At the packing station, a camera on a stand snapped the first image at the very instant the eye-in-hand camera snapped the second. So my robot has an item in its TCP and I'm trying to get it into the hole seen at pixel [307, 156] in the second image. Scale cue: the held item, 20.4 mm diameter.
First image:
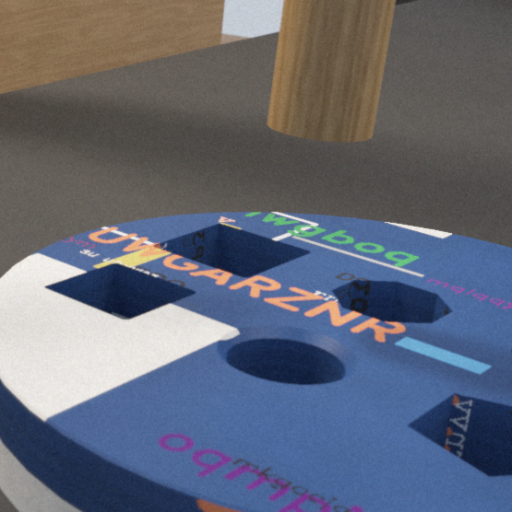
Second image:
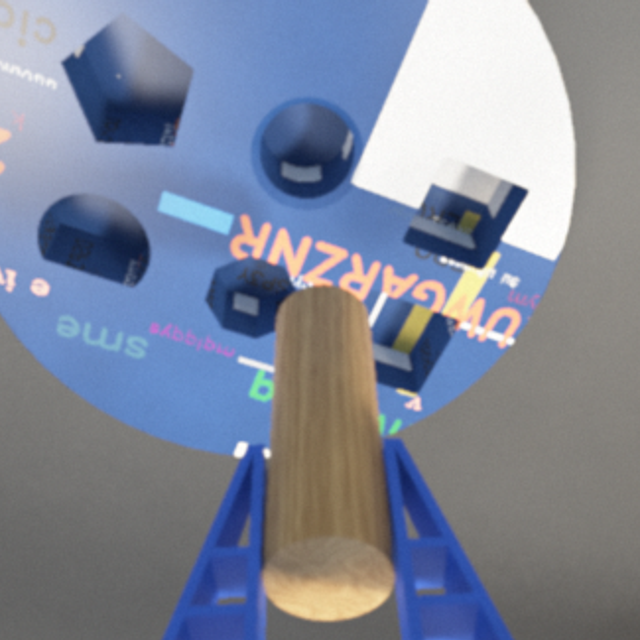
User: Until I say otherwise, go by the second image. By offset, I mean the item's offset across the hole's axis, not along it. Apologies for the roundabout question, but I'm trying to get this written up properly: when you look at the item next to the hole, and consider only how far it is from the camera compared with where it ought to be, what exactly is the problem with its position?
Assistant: It's too far from the camera
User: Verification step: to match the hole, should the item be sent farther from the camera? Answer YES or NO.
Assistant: NO
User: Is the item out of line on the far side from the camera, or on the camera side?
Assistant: On the far side from the camera, 21.7 mm.
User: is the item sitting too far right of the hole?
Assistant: yes
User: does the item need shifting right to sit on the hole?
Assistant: no
